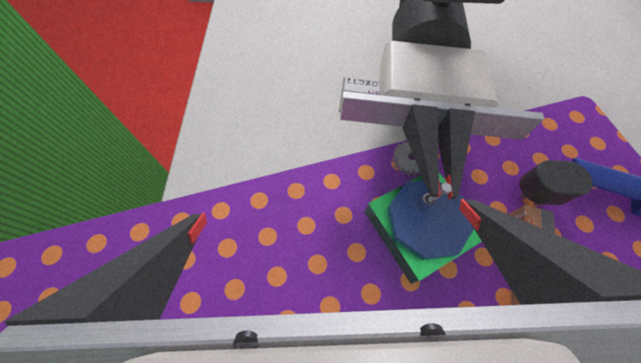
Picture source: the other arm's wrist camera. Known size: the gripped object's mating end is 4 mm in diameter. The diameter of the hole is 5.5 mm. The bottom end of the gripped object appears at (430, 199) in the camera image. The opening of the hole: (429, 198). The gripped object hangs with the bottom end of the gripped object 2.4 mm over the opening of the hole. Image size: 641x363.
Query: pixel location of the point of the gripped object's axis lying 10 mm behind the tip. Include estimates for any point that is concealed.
(438, 193)

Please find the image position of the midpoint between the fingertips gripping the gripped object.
(444, 196)

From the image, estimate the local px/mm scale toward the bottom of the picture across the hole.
1.4

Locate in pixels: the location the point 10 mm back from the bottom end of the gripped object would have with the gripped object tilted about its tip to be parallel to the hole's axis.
(436, 193)

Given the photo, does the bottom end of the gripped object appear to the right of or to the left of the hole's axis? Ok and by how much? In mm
0.0 mm

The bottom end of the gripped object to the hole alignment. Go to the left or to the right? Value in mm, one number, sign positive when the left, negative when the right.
0.0

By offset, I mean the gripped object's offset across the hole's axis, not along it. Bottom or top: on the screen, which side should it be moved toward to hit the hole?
top

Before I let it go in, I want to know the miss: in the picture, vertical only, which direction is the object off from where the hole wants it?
Down

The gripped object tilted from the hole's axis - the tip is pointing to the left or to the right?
Left

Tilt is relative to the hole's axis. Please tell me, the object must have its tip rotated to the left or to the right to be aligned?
To the right.
